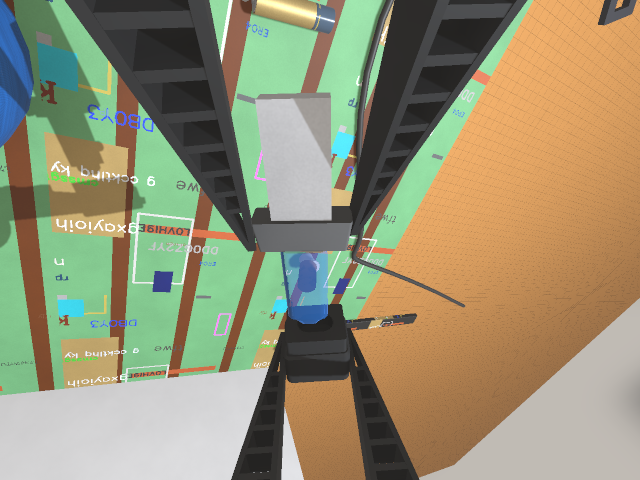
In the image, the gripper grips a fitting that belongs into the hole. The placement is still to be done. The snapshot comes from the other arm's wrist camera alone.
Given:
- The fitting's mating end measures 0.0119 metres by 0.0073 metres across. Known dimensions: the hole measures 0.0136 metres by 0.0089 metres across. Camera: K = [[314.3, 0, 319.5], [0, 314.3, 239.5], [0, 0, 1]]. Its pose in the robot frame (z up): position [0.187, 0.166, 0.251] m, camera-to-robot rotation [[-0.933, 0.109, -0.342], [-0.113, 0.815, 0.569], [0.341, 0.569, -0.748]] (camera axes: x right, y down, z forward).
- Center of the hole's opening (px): [315, 322]
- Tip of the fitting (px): [309, 320]
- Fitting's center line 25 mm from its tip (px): [305, 268]
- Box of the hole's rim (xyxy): [297, 313, 332, 331]
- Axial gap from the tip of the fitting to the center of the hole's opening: 4 mm
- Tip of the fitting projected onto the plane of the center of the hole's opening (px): [309, 326]
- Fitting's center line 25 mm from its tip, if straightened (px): [305, 268]
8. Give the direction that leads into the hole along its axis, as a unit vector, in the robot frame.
[-0.13, 0.99, 0.05]
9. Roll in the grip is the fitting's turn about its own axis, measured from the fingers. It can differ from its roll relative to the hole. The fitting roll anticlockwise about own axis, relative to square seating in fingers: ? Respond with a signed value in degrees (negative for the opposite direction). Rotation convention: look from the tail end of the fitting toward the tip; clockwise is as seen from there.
-14
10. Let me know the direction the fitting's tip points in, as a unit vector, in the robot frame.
[-0.13, 0.99, 0.05]
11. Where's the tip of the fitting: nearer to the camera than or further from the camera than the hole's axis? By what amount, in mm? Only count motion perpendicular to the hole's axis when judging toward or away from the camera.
2 mm nearer
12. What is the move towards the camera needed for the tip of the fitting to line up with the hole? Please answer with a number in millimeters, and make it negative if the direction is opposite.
-2
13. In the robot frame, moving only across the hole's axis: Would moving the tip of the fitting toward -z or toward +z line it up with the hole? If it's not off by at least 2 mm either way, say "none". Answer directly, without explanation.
none
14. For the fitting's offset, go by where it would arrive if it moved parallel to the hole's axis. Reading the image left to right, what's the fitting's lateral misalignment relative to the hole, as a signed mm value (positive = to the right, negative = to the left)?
-2 mm
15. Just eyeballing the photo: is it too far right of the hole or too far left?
It's too far left.
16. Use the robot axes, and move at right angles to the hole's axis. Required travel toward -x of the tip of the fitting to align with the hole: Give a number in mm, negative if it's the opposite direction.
3
